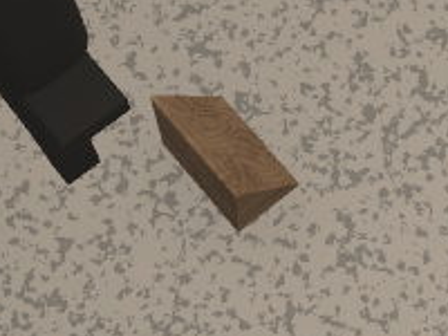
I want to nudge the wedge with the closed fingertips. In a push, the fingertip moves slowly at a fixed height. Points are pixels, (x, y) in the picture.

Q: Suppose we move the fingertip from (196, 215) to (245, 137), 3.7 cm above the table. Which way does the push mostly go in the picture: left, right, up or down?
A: up

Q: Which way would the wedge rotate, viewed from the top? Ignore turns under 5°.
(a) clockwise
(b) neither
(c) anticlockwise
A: c
